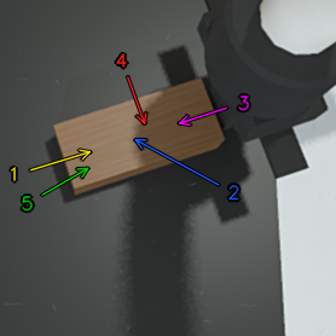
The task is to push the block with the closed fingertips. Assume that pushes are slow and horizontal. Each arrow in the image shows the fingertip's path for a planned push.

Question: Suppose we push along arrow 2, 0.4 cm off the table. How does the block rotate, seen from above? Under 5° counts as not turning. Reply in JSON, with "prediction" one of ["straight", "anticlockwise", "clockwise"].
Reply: {"prediction": "anticlockwise"}
